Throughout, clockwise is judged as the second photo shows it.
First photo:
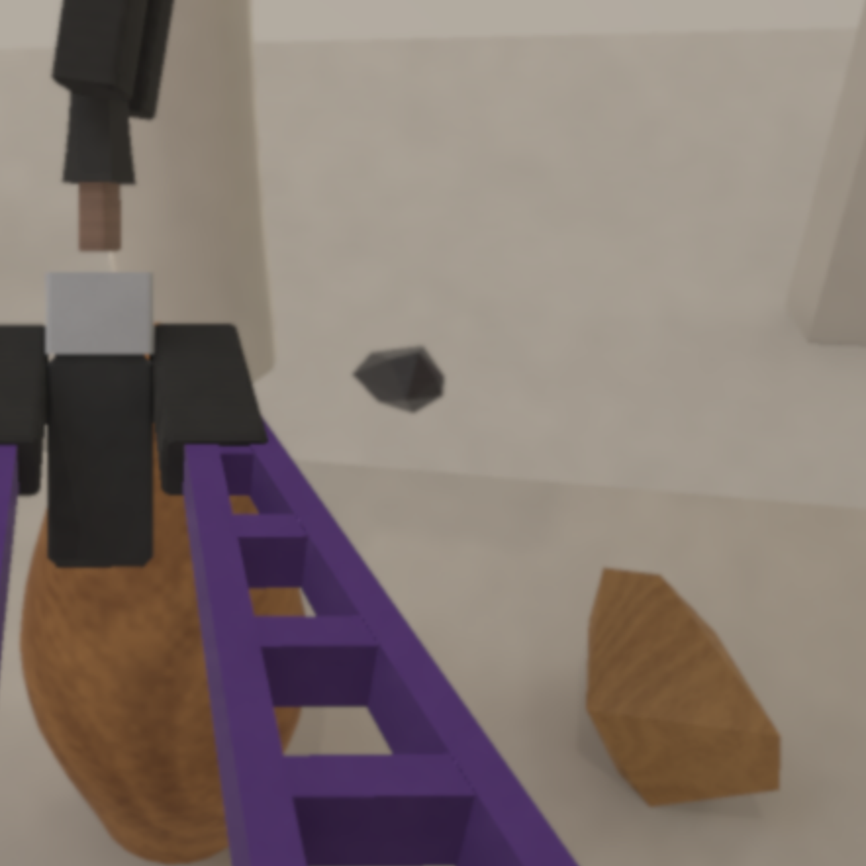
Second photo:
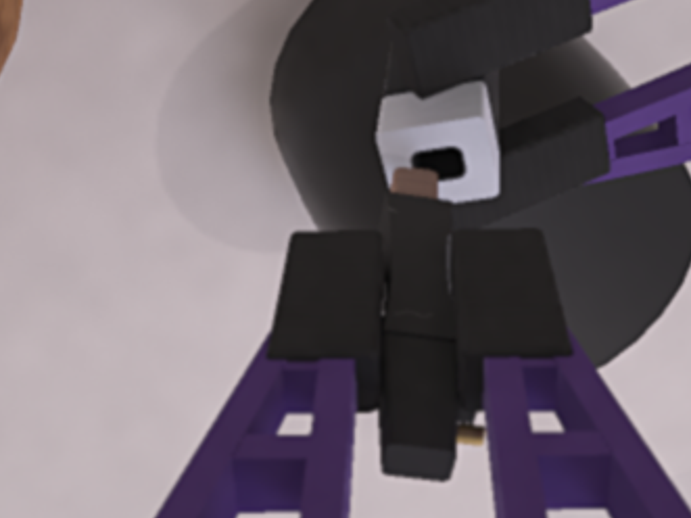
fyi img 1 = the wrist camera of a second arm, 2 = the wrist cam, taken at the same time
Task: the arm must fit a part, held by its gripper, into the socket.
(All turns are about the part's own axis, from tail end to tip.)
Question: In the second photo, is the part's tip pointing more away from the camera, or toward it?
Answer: away
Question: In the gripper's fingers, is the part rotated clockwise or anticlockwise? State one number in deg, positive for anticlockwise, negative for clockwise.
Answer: -11
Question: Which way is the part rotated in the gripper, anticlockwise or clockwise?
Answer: clockwise
